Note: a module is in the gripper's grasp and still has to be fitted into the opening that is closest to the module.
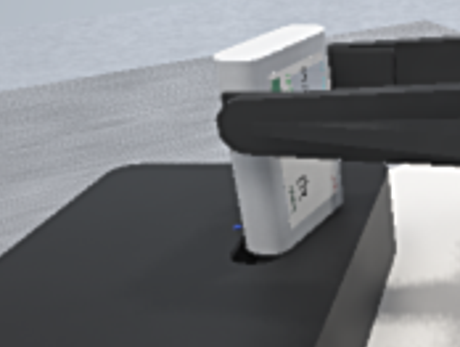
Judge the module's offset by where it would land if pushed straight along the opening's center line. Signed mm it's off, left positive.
-6.3 mm

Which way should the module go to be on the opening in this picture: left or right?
left

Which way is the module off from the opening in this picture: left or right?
right

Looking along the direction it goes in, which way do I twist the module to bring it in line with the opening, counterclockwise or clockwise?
Twist it 16° counterclockwise.

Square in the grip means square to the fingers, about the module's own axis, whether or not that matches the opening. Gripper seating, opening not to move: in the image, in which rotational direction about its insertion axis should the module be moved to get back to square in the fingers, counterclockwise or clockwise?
Counterclockwise
